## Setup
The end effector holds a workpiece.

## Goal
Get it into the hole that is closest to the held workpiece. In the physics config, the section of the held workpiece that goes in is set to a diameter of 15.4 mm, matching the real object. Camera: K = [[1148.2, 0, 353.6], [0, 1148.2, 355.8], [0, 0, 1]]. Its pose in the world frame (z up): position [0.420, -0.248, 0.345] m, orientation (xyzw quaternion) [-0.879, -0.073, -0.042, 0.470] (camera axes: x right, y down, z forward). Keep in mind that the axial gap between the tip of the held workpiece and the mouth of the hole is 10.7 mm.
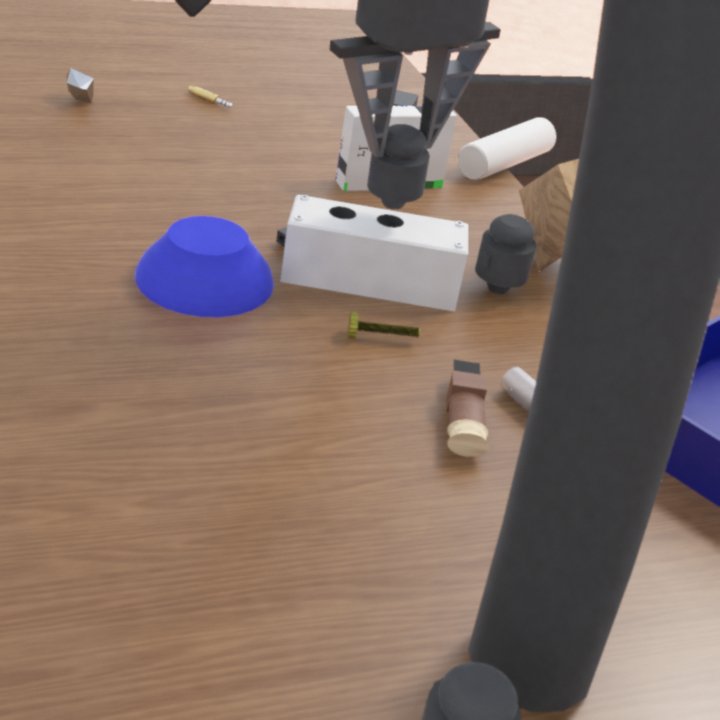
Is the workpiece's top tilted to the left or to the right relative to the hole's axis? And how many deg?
1 deg left

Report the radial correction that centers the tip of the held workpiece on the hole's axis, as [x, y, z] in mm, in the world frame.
[0.2, -0.3, 0.0]

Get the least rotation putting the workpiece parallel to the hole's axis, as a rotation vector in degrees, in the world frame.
[-4, 1, 0]

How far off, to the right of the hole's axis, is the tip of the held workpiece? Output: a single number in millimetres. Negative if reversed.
0

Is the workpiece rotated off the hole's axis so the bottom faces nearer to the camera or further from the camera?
Further
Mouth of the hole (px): (390, 220)
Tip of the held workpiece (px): (392, 204)
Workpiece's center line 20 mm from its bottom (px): (397, 173)
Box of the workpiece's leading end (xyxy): [382, 198, 403, 209]
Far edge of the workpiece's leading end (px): (393, 199)
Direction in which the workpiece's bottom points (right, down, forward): [-0.11, 0.78, 0.61]
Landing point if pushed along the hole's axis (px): (389, 220)
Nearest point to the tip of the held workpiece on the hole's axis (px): (393, 204)
